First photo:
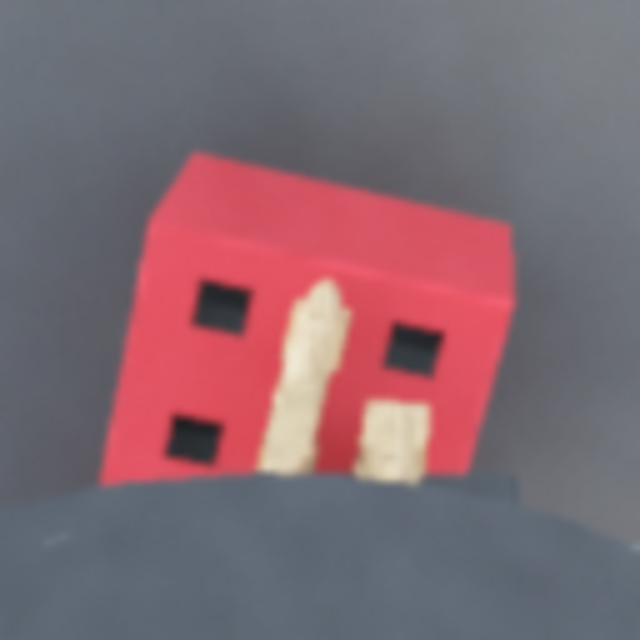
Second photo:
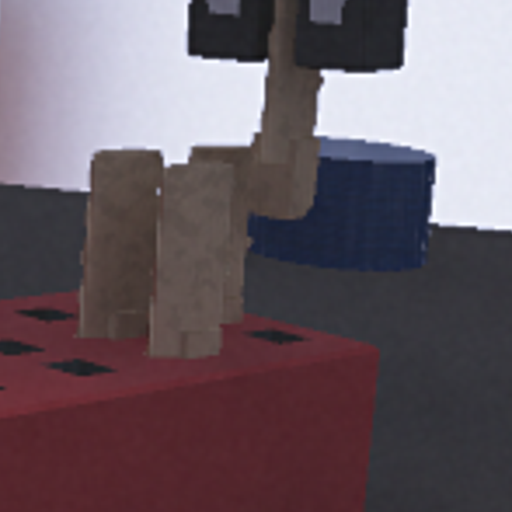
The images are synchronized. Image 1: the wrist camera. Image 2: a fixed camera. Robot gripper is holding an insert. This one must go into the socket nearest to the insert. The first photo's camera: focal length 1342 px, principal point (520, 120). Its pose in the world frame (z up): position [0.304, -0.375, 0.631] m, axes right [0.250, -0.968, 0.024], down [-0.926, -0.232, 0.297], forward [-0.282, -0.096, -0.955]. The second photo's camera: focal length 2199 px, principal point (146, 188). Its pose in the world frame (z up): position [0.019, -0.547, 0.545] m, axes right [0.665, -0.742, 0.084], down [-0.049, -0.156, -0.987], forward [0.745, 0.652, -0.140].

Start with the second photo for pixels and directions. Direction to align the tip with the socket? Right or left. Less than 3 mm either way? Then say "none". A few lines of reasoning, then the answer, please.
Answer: Tip at (277, 215), socket at (276, 336)
Gap along the axis ≈ 15.1 mm
Pushed straight in, it lands at (266, 336)
Its miss has a component of 9.4 px left
Scale that way ≈ 8.08 px/mm
Offset = 9.4 / 8.08 = 1.2 mm
Final answer: none

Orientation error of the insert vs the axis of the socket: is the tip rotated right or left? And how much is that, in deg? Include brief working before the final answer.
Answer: Tip at (277, 215)
10 mm back along its center line: (287, 135)
If it were straight, that would be at (285, 135)
The difference has a component of 1.9 px right
At about 8.19 px/mm, that's 1.9 / 8.19 = 0.2 mm
Its tail end leans asin(0.2 / 10) = 1° that way, so its tip points left
Final answer: left, 1°

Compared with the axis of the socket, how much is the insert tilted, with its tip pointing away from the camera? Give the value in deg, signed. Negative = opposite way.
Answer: 1
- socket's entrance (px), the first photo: (413, 350)
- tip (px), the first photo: (396, 422)
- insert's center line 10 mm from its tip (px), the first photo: (393, 474)
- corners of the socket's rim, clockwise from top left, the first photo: (392, 319), (446, 331), (433, 379), (380, 368)
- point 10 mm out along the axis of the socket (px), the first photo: (408, 392)
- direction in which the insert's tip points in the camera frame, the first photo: [-0.05, -0.30, 0.95]
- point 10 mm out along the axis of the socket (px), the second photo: (283, 257)
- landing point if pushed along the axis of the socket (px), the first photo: (405, 356)
